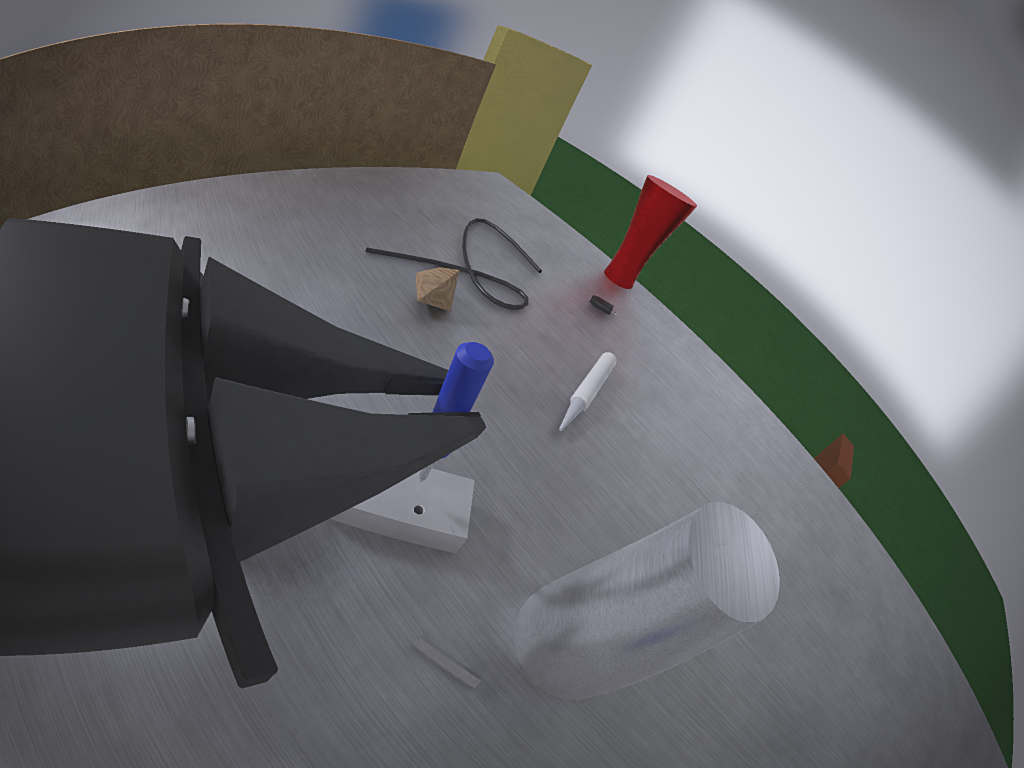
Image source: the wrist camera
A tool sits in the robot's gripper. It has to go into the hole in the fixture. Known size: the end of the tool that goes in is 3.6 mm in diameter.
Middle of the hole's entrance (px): [418, 509]
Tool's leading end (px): [420, 481]
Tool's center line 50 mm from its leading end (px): [452, 408]
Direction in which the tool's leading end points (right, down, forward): [-0.37, 0.66, 0.66]
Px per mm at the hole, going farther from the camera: 2.0
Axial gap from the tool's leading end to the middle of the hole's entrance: 10.7 mm
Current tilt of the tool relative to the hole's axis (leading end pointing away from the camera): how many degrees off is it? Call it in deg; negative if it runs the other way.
0.2
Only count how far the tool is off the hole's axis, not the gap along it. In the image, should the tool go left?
No
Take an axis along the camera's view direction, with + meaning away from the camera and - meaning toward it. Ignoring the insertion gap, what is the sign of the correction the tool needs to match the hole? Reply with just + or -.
-
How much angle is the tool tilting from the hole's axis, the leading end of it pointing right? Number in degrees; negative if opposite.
-0.2
